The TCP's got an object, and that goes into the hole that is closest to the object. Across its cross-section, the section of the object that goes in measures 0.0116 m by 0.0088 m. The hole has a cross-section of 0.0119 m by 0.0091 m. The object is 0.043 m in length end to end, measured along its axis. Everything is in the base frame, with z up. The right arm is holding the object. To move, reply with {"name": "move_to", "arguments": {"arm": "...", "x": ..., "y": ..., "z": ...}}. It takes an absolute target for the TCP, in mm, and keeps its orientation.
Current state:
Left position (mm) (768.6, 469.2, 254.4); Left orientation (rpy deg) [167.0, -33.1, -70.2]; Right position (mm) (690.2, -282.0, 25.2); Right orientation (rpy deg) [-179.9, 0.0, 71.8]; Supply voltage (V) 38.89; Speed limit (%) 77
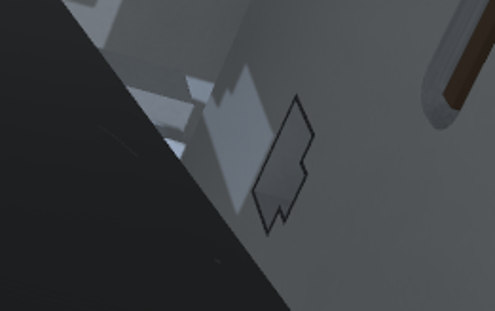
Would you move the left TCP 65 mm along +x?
{"name": "move_to", "arguments": {"arm": "left", "x": 833.6, "y": 469.2, "z": 254.4}}
